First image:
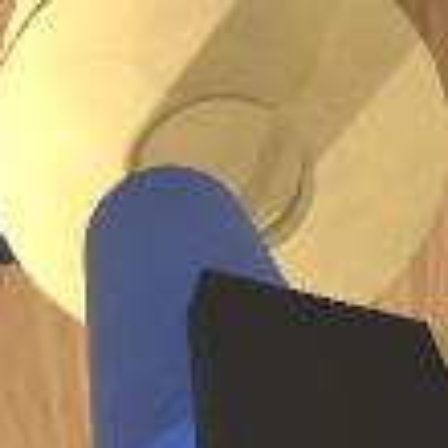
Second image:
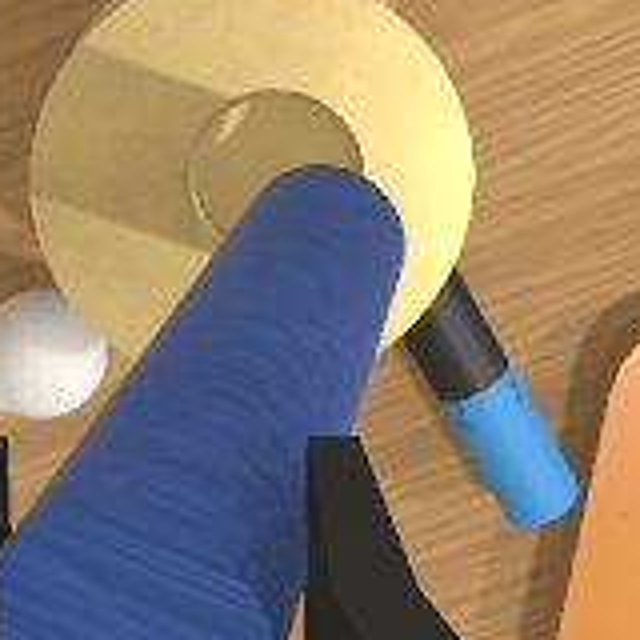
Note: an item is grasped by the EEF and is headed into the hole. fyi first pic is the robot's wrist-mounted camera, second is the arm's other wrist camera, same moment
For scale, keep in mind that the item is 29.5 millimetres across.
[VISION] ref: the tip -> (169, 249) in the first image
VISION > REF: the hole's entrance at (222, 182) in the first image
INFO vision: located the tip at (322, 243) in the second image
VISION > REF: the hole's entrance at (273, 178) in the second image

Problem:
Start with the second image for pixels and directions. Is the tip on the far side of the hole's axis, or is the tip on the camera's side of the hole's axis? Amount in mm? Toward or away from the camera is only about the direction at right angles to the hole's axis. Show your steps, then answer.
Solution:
The second image: tip at (322, 243), hole at (273, 178)
The first image: tip at (169, 249), hole at (222, 182)
Let g be the gap along the axis, d the offset away from the second image's camera, and s the offset to the right in the second image
s ≈ 6.2 mm
In the second image it looks 13.0 mm out along the axis: 0.27 g + 0.96 d - 0.05 s = 13.0
In the first image it looks 10.2 mm out along the axis: 0.43 g - 0.18 d + 0.89 s = 10.2
Solving: g = 14.9 mm, d = 9.7 mm
Answer: 9.7 mm to the far side
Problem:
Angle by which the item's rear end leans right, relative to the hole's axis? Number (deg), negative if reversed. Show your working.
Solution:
Tip at (322, 243)
50 mm back along its center line: (265, 357)
If it were straight, that would be at (352, 353)
The difference has a component of 85.4 px left
At about 7.04 px/mm, that's 85.4 / 7.04 = 12.1 mm
Its rear end leans asin(12.1 / 50) = 14° that way, so its tip points right
Answer: -14
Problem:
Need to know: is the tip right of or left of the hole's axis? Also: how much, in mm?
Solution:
6.2 mm right
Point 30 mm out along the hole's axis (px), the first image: (233, 260)
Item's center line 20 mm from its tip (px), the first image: (178, 280)
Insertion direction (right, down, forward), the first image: [0.00, -0.51, 0.86]
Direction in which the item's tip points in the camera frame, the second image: [0.24, -0.27, 0.93]
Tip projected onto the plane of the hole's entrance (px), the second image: (316, 218)
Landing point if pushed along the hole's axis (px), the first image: (166, 211)
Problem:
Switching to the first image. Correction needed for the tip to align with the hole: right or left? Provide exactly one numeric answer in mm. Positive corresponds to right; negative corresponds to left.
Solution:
+10.5
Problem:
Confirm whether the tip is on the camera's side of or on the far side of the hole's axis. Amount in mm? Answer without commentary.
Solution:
4.6 mm to the far side
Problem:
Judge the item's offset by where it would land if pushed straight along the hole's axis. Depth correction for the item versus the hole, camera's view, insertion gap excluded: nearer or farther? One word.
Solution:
nearer
